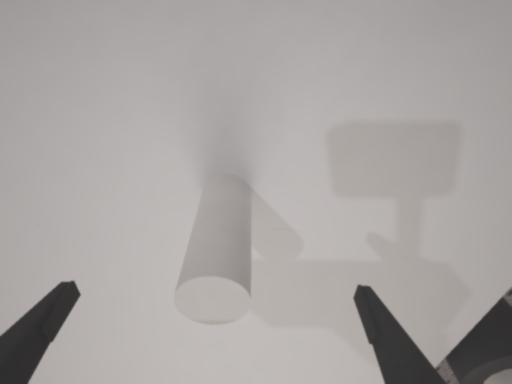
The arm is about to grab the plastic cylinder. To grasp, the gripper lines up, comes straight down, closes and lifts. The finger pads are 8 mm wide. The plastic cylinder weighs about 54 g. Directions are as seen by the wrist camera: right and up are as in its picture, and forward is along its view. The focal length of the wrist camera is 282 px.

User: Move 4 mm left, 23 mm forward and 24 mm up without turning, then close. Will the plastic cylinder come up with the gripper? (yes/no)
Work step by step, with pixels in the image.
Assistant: Open fingertips: (102, 217) and (329, 221)
Their height above the table: 50 mm
Way in: clear.
The fingers overlap it by 29 mm from their tips.
They meet a corner or a slope.
That's too steep for friction to hold.
Answer: no
